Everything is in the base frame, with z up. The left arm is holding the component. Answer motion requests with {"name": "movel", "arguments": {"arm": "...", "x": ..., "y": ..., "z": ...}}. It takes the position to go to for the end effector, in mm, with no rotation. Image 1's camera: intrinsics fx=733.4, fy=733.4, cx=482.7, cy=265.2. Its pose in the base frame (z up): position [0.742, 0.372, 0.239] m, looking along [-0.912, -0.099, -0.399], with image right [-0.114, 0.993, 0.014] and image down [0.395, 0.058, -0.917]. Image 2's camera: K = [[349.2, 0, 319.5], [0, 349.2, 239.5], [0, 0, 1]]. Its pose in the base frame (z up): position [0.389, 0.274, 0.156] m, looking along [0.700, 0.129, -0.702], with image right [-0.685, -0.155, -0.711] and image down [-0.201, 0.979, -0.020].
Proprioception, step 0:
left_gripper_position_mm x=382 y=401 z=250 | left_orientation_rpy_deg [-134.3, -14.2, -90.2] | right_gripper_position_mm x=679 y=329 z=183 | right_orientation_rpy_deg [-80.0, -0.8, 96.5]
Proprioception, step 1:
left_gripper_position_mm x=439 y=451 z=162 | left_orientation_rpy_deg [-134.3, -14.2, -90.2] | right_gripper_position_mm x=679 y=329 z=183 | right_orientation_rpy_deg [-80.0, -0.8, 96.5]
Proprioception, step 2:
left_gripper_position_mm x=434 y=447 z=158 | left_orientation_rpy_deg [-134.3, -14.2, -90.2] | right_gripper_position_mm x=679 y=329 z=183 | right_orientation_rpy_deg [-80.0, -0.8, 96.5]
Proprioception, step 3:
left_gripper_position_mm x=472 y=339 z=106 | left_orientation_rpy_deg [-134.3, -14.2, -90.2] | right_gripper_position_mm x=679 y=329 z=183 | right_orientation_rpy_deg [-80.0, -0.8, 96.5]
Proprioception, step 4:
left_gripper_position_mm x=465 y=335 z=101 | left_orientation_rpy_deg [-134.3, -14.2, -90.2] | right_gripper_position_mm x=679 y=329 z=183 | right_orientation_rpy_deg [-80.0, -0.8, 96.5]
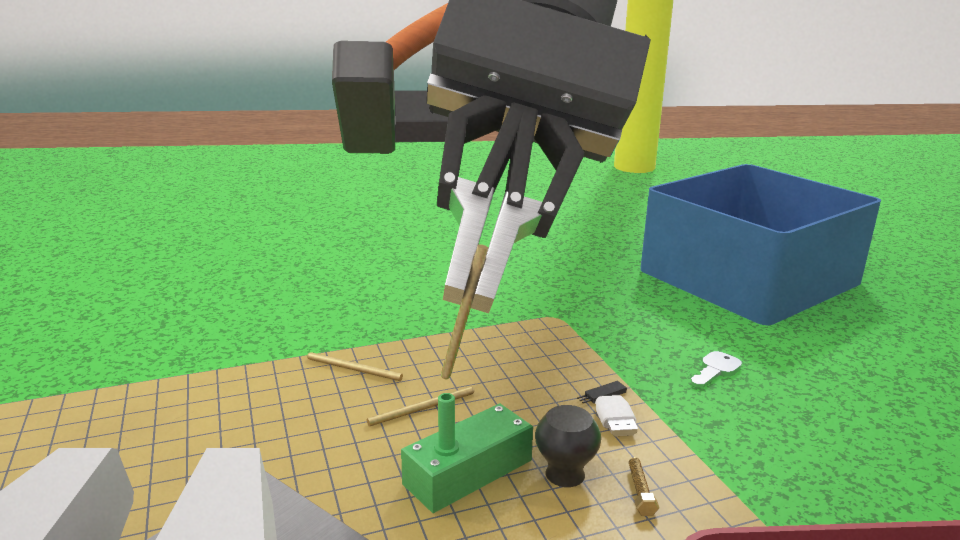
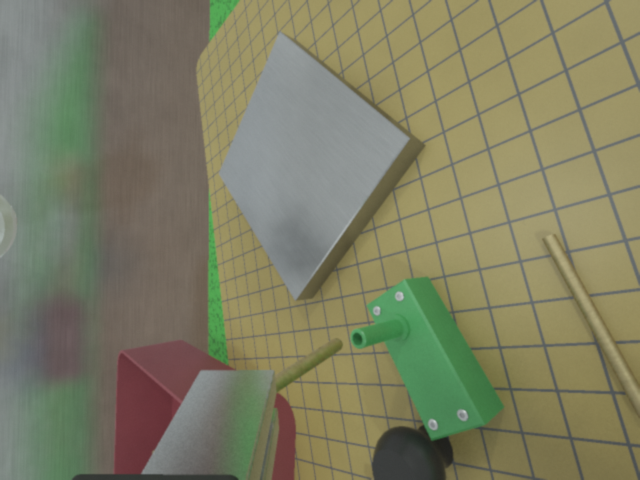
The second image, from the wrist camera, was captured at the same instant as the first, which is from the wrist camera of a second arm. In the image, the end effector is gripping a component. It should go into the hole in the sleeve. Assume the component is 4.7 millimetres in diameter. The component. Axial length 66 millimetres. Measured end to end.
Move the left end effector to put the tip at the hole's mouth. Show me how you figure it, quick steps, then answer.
Now at x=465 y=335 z=101
Move by x=0 y=1 z=-10
x: 465 + 0 = 465
y: 335 + 1 = 336
z: 101 - 10 = 91
So: {"name": "movel", "arguments": {"arm": "left", "x": 465, "y": 336, "z": 91}}

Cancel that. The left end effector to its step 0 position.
{"name": "movel", "arguments": {"arm": "left", "x": 382, "y": 401, "z": 250}}

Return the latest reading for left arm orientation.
[-134.3, -14.2, -90.2]

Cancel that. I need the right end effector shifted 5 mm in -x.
{"name": "movel", "arguments": {"arm": "right", "x": 674, "y": 329, "z": 183}}
